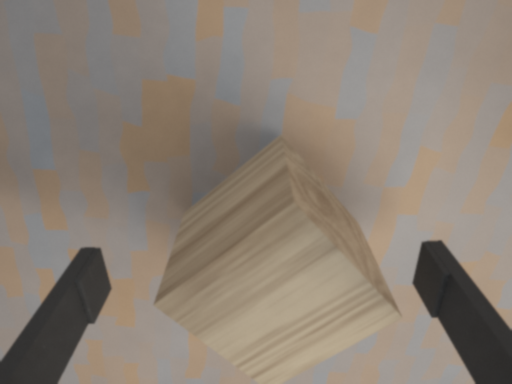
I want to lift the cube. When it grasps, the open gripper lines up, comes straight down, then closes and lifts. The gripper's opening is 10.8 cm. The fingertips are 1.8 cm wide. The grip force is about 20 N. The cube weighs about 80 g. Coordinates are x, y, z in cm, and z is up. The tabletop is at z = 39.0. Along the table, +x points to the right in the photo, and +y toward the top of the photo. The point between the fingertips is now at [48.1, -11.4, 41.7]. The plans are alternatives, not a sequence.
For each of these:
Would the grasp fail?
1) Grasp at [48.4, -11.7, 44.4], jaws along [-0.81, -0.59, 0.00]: Yes
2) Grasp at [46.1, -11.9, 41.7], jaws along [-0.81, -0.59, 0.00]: No
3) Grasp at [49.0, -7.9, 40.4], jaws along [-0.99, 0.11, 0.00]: Yes
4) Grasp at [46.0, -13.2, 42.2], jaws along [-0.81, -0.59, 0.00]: Yes
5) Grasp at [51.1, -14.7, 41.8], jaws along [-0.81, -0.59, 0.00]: Yes
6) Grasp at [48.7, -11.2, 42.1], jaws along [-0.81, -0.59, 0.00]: No
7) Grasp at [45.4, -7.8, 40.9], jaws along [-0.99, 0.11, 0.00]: Yes
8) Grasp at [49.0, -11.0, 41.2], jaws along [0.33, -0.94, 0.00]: No
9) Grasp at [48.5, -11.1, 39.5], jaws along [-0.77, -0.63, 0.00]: No
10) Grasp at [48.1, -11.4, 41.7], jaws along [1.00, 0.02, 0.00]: No
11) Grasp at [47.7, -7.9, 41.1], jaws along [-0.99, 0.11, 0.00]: Yes
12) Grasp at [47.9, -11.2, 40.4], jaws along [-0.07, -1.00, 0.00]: No
